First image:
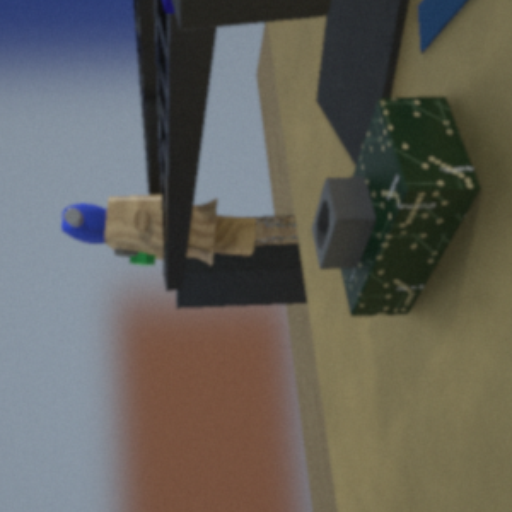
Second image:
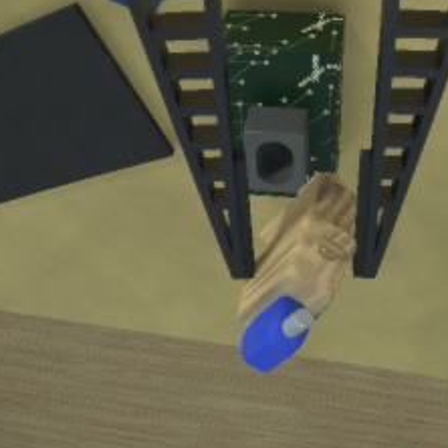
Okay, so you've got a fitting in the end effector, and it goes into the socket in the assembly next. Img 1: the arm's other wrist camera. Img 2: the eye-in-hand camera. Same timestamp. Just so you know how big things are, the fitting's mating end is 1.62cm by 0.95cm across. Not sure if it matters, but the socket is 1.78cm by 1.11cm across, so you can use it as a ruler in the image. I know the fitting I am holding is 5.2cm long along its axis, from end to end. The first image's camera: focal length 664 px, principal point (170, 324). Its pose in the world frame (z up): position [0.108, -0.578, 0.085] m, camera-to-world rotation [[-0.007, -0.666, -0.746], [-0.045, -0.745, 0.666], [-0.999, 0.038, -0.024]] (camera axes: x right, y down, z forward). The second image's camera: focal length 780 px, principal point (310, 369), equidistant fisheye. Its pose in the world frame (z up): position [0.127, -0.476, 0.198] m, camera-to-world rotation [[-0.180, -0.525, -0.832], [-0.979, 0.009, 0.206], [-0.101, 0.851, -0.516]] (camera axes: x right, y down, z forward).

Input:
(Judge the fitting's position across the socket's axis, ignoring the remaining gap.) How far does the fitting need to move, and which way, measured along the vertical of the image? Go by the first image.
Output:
2.8 mm toward the top
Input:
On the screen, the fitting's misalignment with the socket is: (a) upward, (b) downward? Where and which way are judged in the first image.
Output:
(b) downward
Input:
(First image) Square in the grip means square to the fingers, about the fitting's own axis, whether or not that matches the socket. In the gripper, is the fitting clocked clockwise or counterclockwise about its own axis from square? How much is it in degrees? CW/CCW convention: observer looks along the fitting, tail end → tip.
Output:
clockwise, 31.5°
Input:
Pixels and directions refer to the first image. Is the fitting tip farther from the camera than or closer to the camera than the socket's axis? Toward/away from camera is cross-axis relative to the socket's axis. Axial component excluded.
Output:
closer
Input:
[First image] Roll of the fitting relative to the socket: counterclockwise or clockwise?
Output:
clockwise
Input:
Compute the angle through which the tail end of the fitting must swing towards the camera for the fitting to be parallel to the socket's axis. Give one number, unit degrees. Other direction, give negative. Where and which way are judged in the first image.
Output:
5.2
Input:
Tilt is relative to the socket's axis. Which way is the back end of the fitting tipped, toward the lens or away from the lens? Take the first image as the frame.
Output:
Away from the lens
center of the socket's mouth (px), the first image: (322, 224)
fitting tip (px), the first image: (253, 237)
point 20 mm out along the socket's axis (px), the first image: (258, 227)
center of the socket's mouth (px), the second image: (274, 163)
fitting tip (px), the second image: (322, 191)
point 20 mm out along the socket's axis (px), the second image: (265, 212)
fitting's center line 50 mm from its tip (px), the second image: (269, 349)
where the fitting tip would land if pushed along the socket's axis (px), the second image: (330, 127)
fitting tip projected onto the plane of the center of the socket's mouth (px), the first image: (343, 233)
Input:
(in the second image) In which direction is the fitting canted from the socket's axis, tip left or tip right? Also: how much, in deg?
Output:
right, 8.1°
